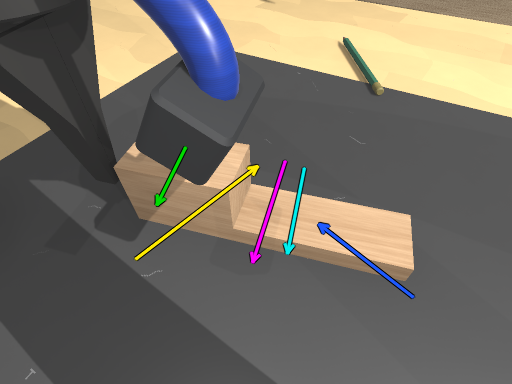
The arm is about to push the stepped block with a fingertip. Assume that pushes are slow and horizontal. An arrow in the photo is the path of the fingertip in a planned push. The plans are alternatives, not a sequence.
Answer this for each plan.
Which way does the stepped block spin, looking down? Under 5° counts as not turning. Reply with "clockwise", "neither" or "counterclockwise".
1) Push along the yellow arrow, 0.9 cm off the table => clockwise
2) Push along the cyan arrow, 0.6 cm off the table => clockwise
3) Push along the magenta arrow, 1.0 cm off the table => clockwise
